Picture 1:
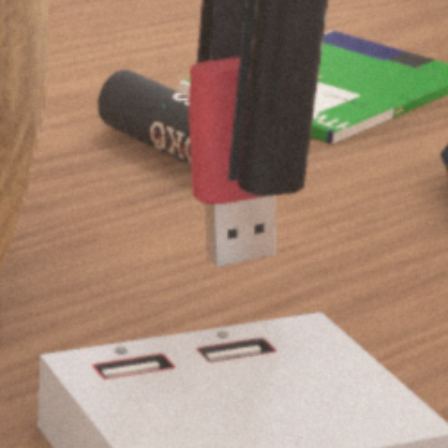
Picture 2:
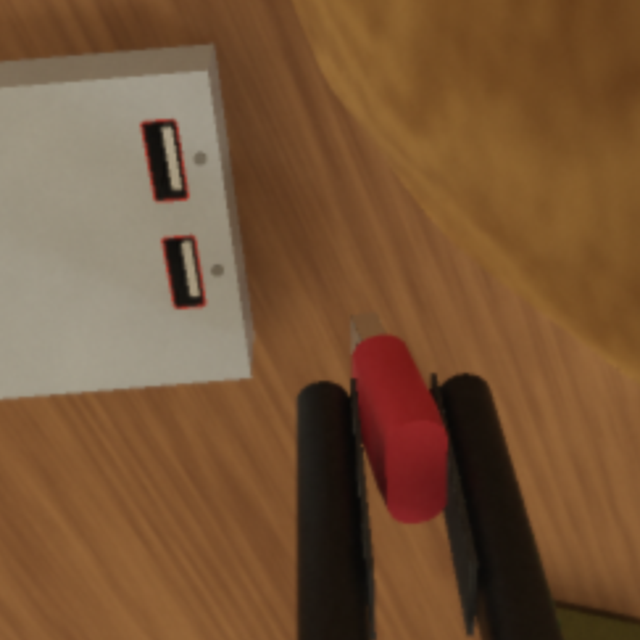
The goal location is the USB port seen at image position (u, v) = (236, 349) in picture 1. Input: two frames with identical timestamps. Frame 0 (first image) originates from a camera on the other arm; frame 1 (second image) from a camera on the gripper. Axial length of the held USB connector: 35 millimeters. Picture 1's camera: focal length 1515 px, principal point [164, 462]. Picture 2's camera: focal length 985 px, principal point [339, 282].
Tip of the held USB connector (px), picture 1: [241, 258]
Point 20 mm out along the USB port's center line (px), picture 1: [248, 238]
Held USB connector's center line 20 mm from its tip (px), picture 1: [238, 149]
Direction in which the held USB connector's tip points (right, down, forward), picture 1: [0.05, 0.89, 0.45]
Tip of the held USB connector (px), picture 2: [364, 346]
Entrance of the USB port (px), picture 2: [184, 272]
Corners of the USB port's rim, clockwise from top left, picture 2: [162, 238], [193, 236], [205, 305], [175, 307]
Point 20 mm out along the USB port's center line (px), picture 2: [170, 342]
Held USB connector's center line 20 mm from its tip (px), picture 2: [391, 412]
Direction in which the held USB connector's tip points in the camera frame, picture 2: [-0.17, -0.41, 0.90]
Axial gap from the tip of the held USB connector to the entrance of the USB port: 3 mm
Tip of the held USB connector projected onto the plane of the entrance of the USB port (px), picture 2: [363, 337]
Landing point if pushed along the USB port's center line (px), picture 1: [240, 270]
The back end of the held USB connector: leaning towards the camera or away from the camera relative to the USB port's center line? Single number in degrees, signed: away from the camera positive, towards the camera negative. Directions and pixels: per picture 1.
5
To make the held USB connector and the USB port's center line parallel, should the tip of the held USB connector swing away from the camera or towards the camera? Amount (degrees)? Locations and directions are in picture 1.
5° away
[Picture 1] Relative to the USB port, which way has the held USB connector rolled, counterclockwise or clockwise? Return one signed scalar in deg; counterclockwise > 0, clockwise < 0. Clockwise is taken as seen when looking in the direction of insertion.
-2
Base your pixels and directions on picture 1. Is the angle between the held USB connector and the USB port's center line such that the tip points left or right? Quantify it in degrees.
7° right
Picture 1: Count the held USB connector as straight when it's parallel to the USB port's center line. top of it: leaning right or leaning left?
left
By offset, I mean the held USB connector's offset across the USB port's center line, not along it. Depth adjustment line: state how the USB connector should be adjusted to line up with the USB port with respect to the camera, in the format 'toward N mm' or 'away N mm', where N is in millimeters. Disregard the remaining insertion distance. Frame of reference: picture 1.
toward 31 mm
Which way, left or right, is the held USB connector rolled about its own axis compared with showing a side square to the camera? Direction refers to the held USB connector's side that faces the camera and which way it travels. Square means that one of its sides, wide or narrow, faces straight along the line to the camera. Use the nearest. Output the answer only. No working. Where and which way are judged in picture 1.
Right
